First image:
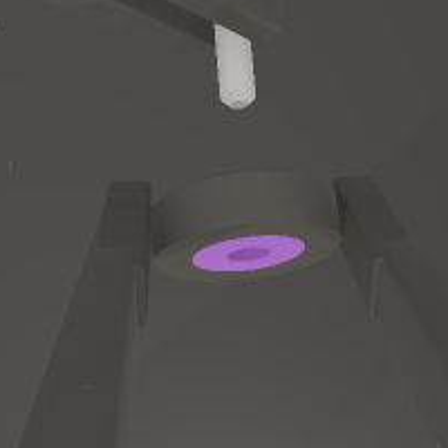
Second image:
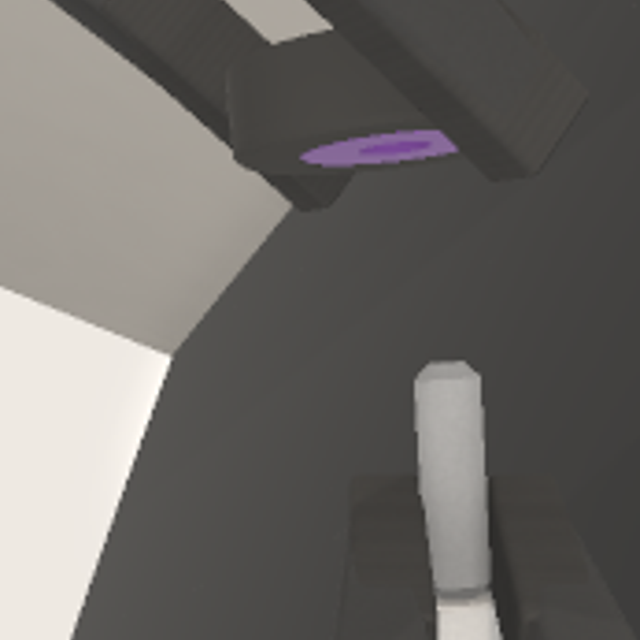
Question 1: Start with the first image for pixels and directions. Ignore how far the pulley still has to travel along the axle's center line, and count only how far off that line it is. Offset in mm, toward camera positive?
5.9 mm
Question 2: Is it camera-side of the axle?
Yes.
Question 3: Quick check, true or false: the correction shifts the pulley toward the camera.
False
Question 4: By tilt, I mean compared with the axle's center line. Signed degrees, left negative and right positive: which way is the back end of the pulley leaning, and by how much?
+3°
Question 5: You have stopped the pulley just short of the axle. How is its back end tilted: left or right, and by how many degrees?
Right, 3°
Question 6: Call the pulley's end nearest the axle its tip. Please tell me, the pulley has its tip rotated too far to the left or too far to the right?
Too far to the left.
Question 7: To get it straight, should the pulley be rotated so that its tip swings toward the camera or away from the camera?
Toward the camera
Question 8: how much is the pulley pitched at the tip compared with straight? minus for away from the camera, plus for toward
-2°
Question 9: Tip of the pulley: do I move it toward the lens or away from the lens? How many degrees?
Toward the lens, 2°
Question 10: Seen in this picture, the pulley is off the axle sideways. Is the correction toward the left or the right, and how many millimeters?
Toward the right, 1.1 mm
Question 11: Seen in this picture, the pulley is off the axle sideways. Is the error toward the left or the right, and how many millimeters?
Toward the left, 1.1 mm
